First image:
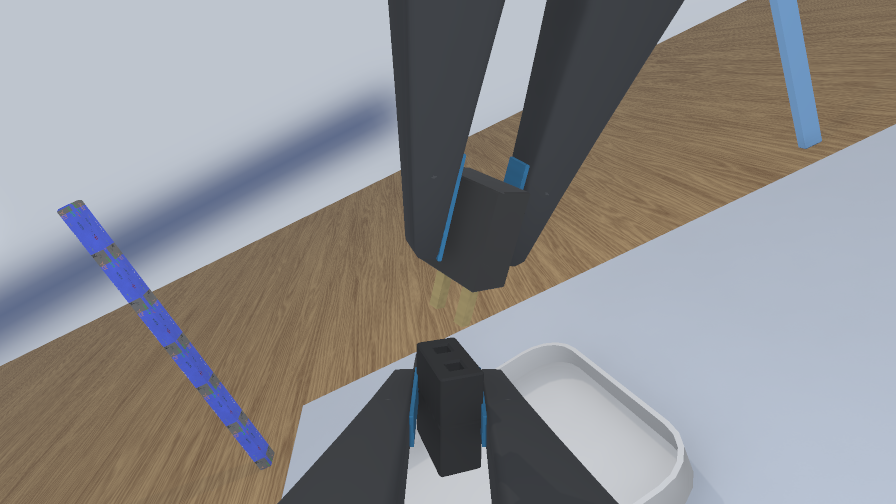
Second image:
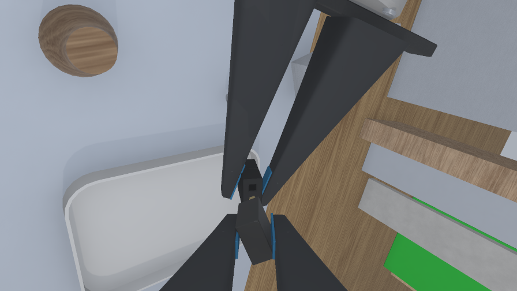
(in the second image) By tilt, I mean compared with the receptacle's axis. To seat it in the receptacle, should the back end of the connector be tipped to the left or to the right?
right
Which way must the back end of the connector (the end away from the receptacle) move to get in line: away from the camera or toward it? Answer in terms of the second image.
Away from the camera
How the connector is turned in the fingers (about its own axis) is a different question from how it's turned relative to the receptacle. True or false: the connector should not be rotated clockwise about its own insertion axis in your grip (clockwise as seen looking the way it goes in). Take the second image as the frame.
False
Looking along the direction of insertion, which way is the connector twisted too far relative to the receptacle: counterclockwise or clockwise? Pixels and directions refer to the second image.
counterclockwise
